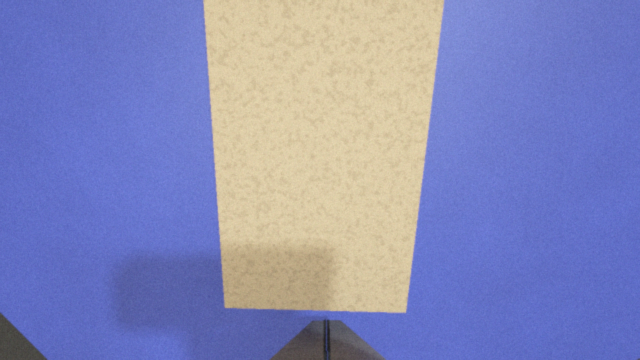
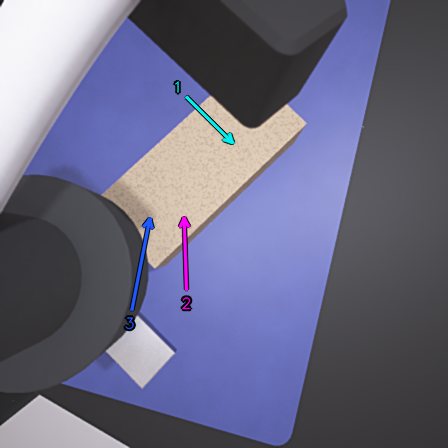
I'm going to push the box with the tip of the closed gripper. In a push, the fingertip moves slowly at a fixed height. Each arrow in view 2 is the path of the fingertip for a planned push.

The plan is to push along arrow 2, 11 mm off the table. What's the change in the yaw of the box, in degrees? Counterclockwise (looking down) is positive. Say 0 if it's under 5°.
-20
